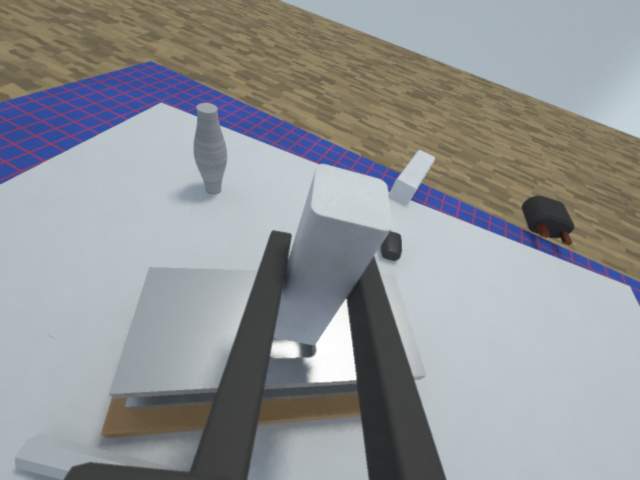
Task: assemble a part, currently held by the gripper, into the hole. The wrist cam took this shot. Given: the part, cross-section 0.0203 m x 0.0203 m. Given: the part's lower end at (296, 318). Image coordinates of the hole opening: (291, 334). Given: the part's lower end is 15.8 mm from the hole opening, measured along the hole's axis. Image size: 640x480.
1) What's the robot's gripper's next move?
Swing the part's top 3.0° to the left, pivoting on its tip. Twist it 10.3° anticlockwise, as seen from its top. Then slide it straight in.

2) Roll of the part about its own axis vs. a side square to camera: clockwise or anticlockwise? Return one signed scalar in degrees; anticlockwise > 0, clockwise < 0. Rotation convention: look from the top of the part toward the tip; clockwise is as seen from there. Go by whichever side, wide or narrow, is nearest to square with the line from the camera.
15.5
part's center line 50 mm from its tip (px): (330, 244)
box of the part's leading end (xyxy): [268, 293, 321, 346]
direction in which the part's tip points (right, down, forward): [-0.26, 0.64, 0.72]
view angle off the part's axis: 28.2°
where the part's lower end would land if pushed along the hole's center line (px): (291, 333)
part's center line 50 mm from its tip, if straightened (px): (321, 244)
